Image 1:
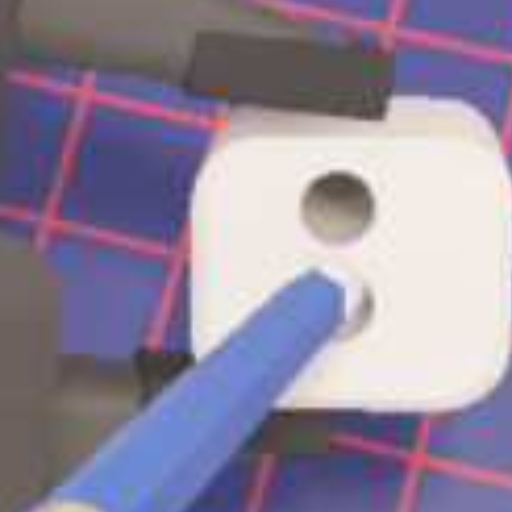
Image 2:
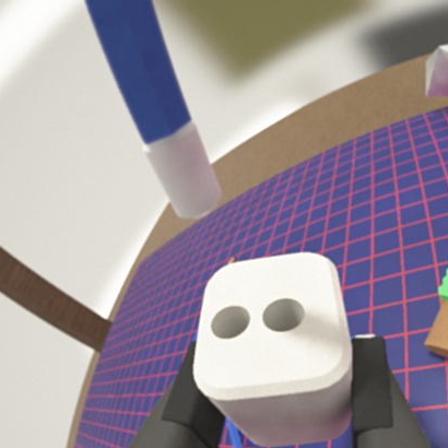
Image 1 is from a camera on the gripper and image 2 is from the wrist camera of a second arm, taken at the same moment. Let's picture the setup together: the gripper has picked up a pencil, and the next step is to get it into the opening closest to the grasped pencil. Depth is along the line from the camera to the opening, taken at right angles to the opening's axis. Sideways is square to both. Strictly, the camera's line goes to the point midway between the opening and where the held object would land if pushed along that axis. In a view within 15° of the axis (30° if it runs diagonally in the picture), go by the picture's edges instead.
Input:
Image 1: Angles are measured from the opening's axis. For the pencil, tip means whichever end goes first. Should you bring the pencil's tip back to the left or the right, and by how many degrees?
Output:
The left, 7°

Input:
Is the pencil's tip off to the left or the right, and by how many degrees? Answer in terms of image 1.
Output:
The right, 7°

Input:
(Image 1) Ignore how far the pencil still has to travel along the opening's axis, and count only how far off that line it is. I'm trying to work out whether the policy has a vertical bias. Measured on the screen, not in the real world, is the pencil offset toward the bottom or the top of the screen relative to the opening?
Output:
Bottom

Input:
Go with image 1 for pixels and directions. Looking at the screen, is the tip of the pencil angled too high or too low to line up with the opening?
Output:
Too low
